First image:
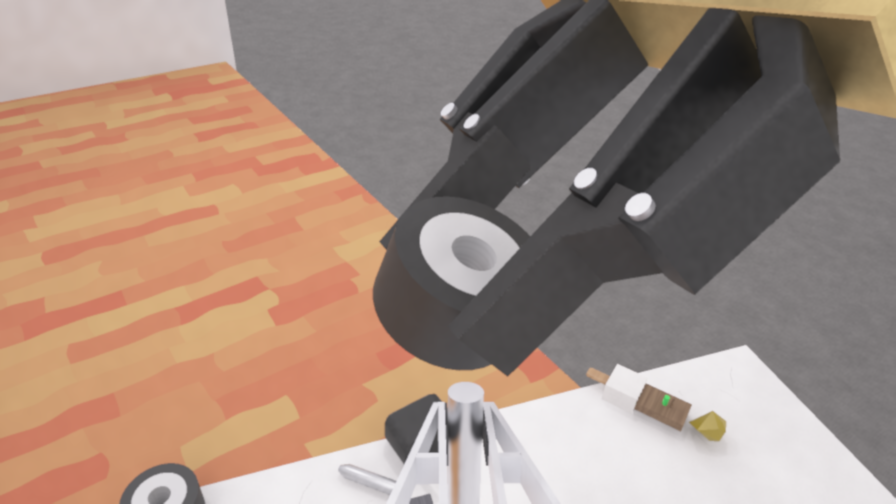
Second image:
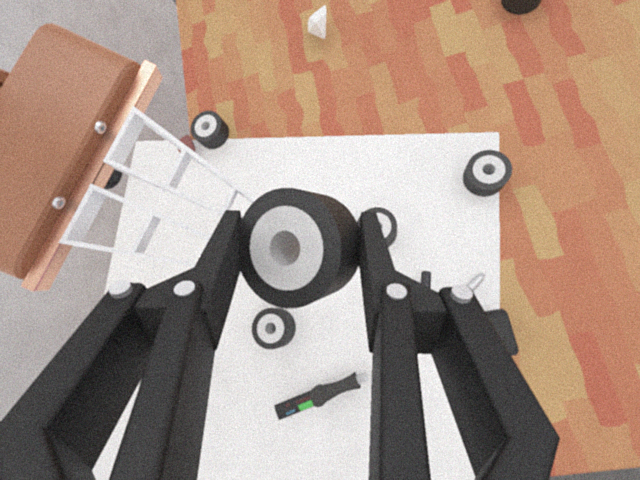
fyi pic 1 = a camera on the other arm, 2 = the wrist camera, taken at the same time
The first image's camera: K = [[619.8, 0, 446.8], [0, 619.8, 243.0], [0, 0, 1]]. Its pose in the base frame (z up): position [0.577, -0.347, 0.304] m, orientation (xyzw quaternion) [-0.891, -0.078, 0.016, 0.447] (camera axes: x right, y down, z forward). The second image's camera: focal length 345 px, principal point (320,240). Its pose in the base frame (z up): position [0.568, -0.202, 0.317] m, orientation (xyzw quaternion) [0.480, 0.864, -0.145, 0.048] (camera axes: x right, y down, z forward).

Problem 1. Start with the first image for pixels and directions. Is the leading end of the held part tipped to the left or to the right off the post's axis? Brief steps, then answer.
Leading end at (445,307)
10 mm back along its center line: (459,281)
If it were straight, that would be at (445,269)
The difference has a component of 14.3 px to the right
At about 4.31 px/mm, that's 14.3 / 4.31 = 3.3 mm
Its back end leans asin(3.3 / 10) = 19° that way, so its leading end points to the left
=> left
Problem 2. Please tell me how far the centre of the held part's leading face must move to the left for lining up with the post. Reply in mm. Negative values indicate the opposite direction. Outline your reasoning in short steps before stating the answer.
Leading end at (445,307), post at (465,392)
Gap along the axis ≈ 23.5 mm
Pushed straight on, it lands at (444,390)
Its miss has a component of 21.5 px to the left
Scale that way ≈ 3.95 px/mm
Offset = 21.5 / 3.95 = 5.4 mm
=> -5.4
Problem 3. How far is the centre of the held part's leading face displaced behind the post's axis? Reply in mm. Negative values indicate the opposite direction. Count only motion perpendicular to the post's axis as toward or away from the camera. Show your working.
Leading end at (445,307), post at (465,392)
Gap along the axis ≈ 23.5 mm
Pushed straight on, it lands at (444,390)
Its miss has a component of 1.0 px away from the viewer
Scale that way ≈ 2.3 px/mm
Offset = 1.0 / 2.3 = 0.4 mm
=> 0.4
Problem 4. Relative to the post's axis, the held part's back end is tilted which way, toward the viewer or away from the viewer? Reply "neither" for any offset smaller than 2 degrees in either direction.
toward
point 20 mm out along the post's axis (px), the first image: (467,321)
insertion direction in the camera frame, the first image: [-0.01, 0.93, 0.36]
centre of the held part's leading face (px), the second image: (313,245)
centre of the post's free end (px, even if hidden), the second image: (305,262)
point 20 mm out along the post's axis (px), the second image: (305,259)
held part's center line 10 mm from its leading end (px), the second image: (299,246)
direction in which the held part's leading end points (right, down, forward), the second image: [0.42, -0.03, 0.91]
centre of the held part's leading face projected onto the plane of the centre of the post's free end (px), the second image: (312,251)
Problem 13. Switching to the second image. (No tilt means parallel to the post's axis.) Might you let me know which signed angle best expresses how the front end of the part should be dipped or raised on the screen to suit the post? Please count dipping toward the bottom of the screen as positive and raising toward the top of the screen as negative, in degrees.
+9°
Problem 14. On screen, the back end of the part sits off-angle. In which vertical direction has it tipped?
Down
